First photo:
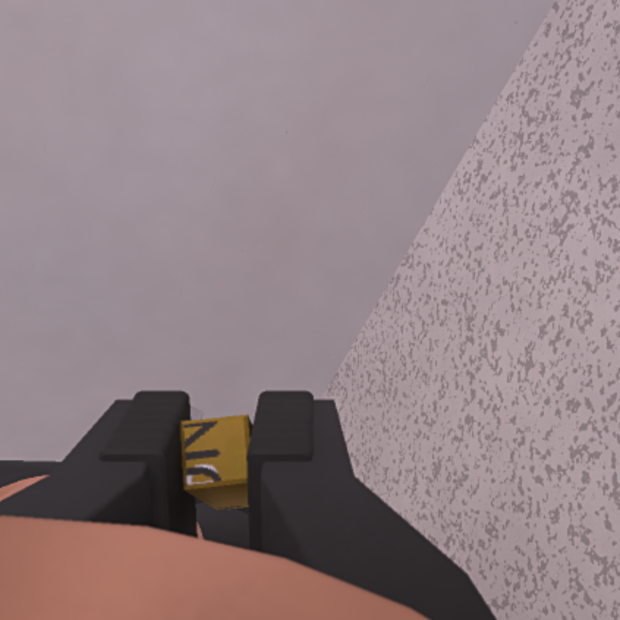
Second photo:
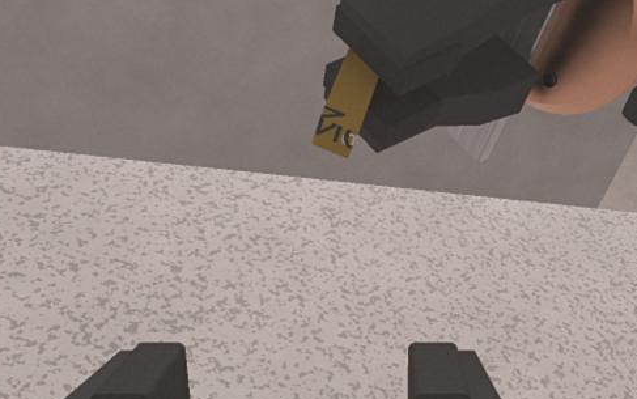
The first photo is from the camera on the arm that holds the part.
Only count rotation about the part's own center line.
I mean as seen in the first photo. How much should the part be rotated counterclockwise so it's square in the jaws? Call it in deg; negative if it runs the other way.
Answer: -6
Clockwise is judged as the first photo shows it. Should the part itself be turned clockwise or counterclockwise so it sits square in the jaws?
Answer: clockwise
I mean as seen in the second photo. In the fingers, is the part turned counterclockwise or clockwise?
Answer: clockwise
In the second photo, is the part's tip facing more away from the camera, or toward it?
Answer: toward
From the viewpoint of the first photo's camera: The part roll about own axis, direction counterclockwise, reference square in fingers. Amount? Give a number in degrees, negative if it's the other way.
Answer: 6
